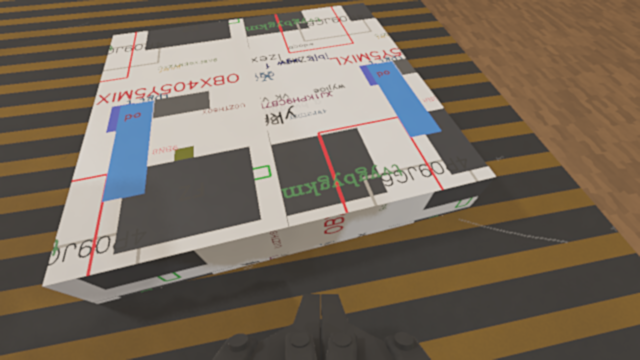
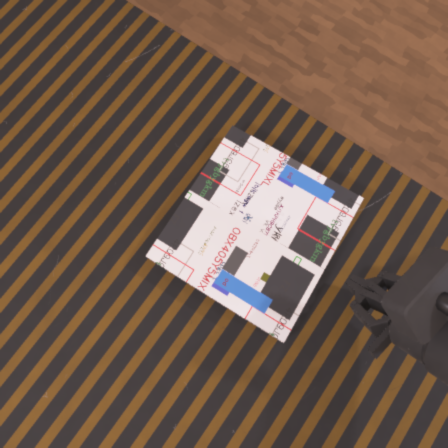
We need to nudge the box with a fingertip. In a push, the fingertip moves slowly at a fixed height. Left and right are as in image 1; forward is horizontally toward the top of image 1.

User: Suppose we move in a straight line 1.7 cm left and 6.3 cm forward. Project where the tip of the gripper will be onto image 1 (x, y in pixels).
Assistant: [283, 169]

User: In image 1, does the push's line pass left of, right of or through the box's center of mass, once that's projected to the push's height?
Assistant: Through it

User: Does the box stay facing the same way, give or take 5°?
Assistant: Yes.
